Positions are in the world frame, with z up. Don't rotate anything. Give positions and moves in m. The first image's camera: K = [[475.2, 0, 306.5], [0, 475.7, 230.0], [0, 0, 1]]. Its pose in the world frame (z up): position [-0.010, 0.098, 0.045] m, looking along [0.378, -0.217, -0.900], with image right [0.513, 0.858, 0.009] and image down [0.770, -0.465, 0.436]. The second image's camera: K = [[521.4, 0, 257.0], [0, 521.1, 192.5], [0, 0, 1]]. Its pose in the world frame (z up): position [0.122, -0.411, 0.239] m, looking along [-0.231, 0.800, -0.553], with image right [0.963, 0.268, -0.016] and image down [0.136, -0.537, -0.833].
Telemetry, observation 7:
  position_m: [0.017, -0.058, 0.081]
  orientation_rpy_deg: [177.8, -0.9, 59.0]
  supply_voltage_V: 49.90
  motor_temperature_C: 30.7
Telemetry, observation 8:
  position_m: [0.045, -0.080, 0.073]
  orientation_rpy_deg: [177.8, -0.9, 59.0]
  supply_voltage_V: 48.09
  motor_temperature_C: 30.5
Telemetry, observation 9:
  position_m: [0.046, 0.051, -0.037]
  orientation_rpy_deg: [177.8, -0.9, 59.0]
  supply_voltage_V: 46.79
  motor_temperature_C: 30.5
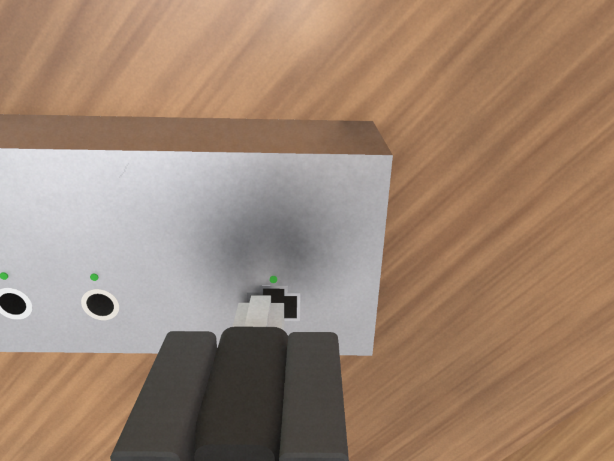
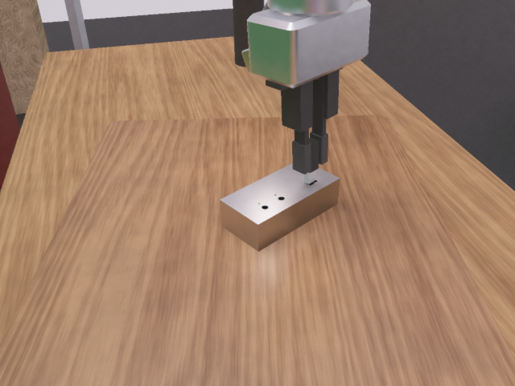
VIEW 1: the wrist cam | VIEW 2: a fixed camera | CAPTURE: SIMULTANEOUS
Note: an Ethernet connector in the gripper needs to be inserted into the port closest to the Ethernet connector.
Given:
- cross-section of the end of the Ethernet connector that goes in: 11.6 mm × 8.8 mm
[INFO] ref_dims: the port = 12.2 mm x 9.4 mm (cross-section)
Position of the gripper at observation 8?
[0.045, -0.080, 0.073]

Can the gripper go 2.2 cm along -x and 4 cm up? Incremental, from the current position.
[-0.022, 0.000, 0.040]
